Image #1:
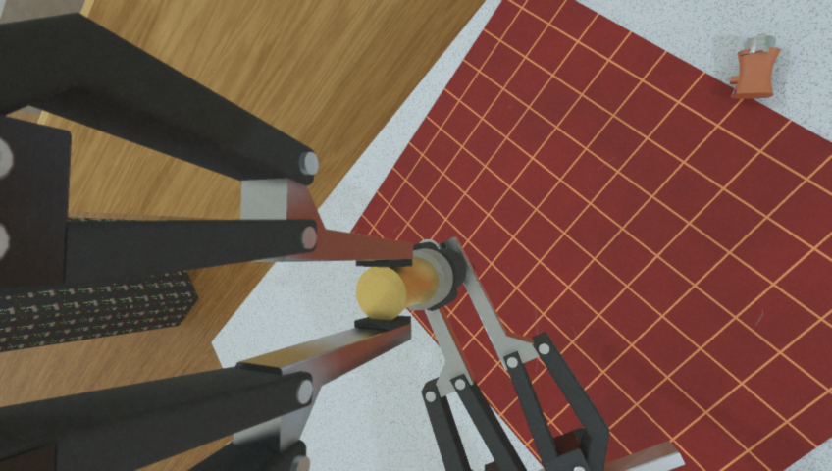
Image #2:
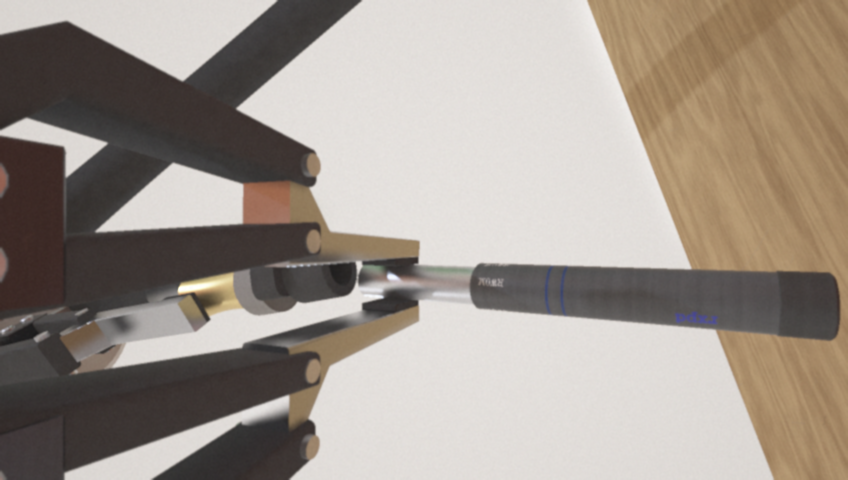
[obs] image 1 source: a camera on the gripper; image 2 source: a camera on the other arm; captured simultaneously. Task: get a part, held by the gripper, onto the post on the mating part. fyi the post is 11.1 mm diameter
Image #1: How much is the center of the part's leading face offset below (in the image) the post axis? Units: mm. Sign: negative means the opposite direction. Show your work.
Leading end at (445, 269), post at (427, 251)
Gap along the axis ≈ 2.1 mm
Pushed straight on, it lands at (446, 270)
Its miss has a component of 18.8 px down in the image
Scale that way ≈ 2.24 px/mm
Offset = 18.8 / 2.24 = 8.4 mm
So: 8.4
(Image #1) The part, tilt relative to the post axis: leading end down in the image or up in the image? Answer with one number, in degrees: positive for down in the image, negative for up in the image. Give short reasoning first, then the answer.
Leading end at (445, 269)
50 mm back along its center line: (400, 286)
If it were straight, that would be at (418, 258)
The difference has a component of 27.0 px down in the image
At about 2.99 px/mm, that's 27.0 / 2.99 = 9.0 mm
Its rear end leans asin(9.0 / 50) = 10° that way, so its leading end points up in the image
So: -10
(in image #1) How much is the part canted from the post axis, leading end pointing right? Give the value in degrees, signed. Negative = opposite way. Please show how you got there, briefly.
Leading end at (445, 269)
50 mm back along its center line: (400, 286)
If it were straight, that would be at (418, 258)
The difference has a component of 19.1 px left
At about 2.89 px/mm, that's 19.1 / 2.89 = 6.6 mm
Its rear end leans asin(6.6 / 50) = 8° that way, so its leading end points right
So: 8
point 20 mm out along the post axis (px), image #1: (416, 246)
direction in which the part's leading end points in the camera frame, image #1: [0.37, -0.04, 0.93]
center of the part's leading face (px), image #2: (340, 267)
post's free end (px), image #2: (368, 279)
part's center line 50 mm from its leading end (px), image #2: (227, 290)
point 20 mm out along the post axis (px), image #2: (324, 276)
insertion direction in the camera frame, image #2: [0.85, 0.00, -0.53]
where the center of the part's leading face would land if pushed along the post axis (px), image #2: (346, 267)
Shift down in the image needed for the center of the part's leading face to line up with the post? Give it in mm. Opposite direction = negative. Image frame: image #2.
3.5
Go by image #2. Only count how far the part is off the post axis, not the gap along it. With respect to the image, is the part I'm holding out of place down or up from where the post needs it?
up
